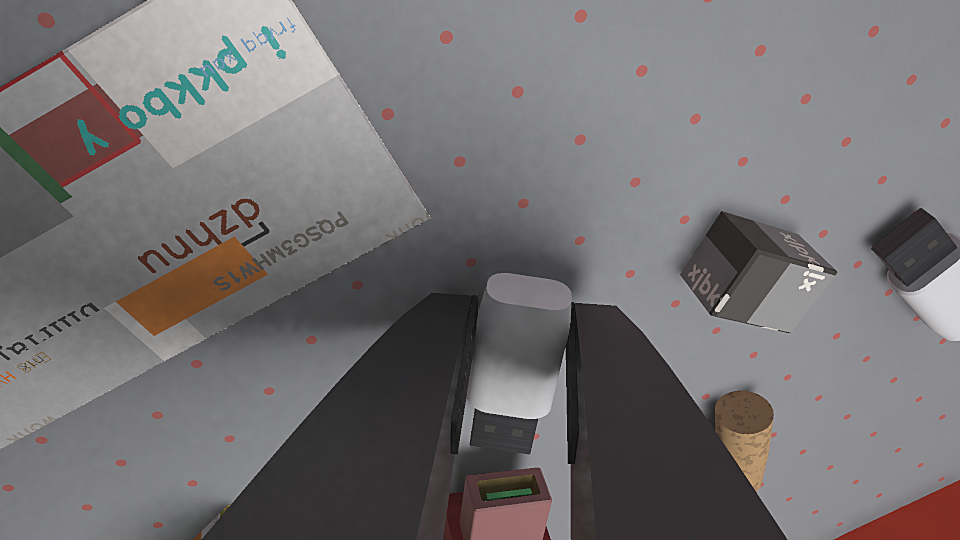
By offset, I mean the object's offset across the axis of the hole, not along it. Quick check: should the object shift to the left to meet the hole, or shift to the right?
It should shift to the right.
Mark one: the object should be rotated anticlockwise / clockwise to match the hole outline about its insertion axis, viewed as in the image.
anticlockwise
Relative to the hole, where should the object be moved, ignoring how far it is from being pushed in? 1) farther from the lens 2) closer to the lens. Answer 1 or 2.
1
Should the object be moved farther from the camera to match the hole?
Yes
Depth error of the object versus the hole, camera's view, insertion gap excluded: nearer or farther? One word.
nearer
